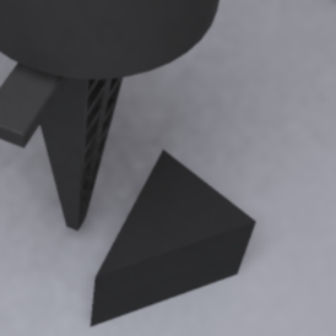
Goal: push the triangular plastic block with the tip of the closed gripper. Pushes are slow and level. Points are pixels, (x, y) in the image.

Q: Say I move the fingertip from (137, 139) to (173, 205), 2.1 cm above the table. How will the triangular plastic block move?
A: It slides, and turns clockwise by about 25° (seen from above).
